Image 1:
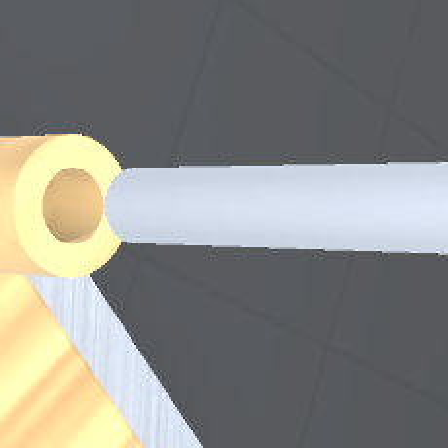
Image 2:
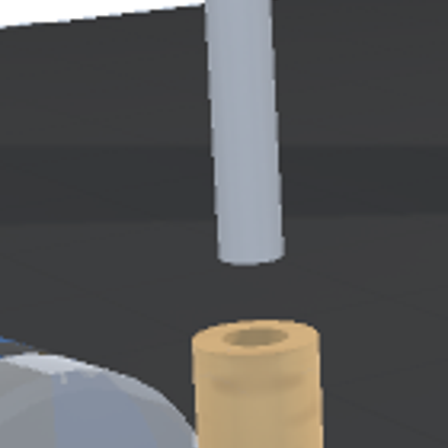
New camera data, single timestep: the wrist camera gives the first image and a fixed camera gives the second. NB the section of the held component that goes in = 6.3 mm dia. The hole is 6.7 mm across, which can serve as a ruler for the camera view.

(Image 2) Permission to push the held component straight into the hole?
Yes. It's lined up and straight, so push it straight in.

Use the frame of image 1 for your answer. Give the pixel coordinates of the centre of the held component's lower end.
(134,205)

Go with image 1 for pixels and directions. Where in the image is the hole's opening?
(73,205)

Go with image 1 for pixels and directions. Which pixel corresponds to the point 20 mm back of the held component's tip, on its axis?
(307,206)

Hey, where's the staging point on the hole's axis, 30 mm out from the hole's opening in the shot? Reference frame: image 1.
(326,208)

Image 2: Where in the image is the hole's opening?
(255,337)

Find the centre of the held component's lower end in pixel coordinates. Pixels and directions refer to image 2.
(251,256)

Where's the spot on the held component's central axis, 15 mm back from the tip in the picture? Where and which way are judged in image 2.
(243,107)

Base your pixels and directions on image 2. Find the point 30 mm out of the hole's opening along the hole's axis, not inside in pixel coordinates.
(240,39)

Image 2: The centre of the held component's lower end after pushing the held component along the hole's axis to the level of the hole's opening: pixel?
(255,337)

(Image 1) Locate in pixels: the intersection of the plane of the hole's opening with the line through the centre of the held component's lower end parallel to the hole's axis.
(72,205)

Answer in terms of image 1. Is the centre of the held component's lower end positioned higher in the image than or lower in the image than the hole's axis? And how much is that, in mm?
0.1 mm higher
